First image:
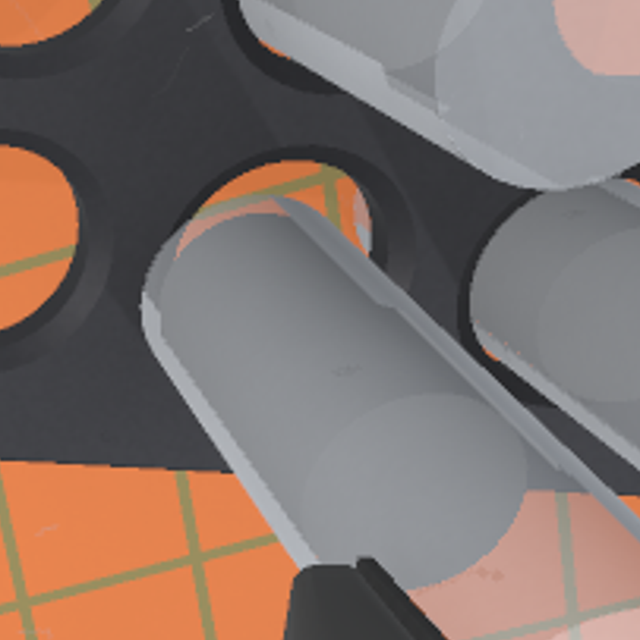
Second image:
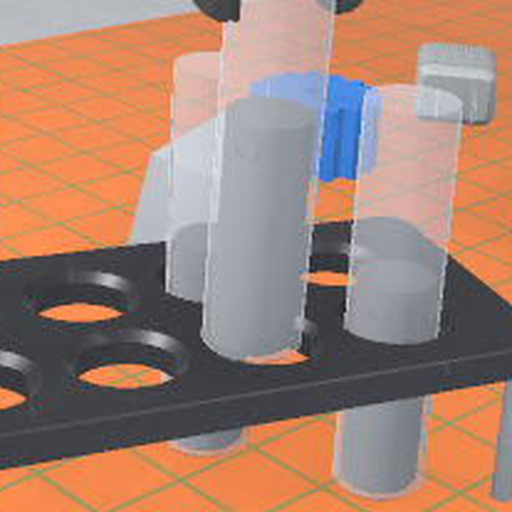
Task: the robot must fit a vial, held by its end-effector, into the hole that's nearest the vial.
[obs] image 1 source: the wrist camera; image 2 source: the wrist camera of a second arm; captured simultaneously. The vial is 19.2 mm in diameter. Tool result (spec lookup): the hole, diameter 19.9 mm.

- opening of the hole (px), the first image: (285,271)
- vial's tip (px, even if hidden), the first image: (242,291)
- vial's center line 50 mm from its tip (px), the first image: (424,508)
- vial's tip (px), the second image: (251,340)
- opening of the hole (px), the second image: (265,336)
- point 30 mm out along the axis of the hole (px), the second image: (273,194)
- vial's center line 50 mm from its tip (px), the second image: (272,99)
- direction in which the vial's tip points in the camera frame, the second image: [-0.11, 0.90, 0.41]
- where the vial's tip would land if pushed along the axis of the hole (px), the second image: (251,343)
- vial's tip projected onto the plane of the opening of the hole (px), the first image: (240,290)
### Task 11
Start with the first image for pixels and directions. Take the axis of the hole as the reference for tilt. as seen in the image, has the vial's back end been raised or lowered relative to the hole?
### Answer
it's been lowered.
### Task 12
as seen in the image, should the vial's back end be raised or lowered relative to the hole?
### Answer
it should be raised.
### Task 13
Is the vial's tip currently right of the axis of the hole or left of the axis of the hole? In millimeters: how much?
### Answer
left, 3.8 mm
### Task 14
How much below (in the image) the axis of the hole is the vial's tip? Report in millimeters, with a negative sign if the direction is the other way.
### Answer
1.8
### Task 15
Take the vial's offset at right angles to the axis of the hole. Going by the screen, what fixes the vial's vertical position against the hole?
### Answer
Bring it higher
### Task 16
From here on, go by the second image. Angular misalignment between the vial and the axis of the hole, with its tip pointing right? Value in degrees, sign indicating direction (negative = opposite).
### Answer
-1
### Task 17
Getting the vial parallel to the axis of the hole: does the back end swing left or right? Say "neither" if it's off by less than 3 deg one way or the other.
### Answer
neither
